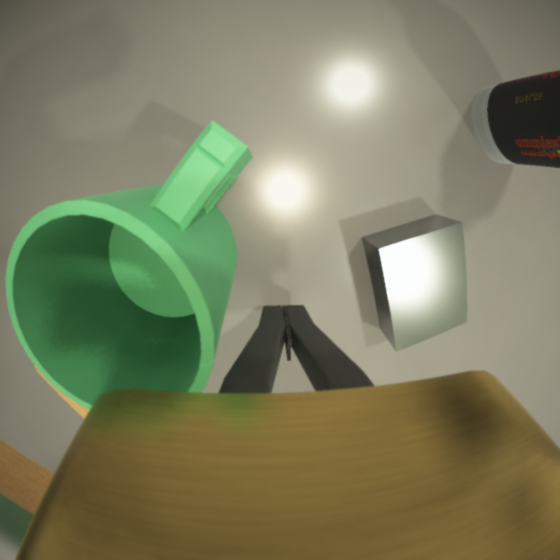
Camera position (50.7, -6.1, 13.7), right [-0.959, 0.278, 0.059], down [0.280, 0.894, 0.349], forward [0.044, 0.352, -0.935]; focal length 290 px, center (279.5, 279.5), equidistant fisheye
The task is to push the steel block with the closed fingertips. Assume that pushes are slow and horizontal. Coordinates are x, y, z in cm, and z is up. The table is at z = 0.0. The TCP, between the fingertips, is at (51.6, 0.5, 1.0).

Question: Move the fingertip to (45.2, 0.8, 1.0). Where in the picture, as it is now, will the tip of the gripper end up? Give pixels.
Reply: (403, 284)

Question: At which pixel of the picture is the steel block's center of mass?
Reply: (419, 281)

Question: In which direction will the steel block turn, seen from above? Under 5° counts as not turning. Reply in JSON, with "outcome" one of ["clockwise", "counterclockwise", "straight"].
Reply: {"outcome": "straight"}

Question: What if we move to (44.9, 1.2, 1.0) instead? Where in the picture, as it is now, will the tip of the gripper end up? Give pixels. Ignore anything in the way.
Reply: (409, 289)
